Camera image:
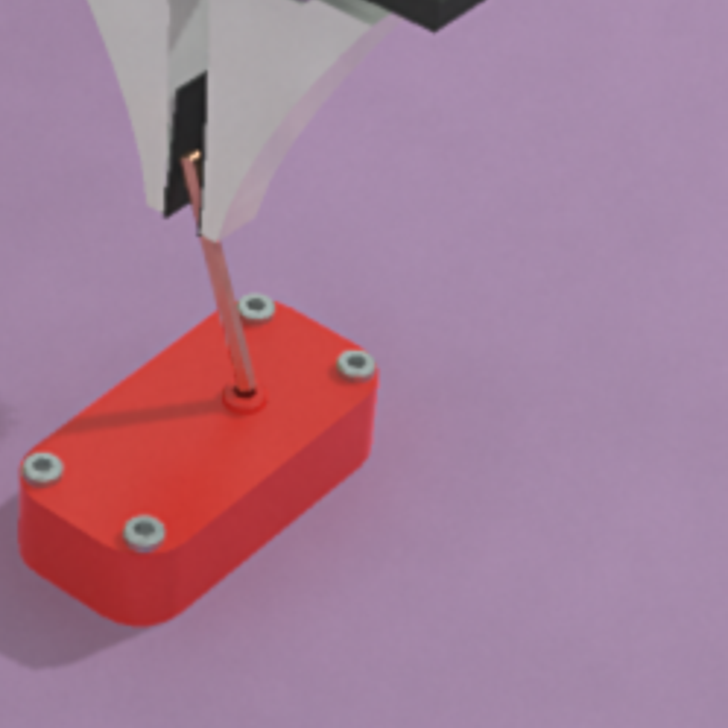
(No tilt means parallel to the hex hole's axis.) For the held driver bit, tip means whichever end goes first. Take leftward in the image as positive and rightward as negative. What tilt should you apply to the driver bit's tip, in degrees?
16°

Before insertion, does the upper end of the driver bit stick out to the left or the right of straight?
left

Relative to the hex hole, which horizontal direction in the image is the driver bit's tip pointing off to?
Right

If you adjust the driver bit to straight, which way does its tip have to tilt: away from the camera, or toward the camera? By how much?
Away from the camera, 12 degrees
